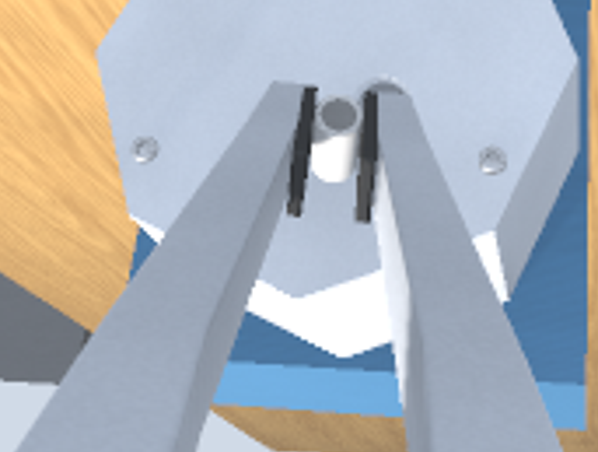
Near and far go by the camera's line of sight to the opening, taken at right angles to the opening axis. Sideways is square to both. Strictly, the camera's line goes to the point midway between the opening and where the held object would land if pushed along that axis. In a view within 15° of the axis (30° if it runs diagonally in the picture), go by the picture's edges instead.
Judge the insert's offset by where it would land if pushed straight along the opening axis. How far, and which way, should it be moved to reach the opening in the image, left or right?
10.7 mm right

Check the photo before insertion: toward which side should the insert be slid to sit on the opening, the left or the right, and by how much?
The right, 10.7 mm

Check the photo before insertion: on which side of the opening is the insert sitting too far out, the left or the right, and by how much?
The left, 10.7 mm

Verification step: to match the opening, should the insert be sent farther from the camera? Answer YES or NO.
YES

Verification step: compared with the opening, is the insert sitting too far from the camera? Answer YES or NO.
NO

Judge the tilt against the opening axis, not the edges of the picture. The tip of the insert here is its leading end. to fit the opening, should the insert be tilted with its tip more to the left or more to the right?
right
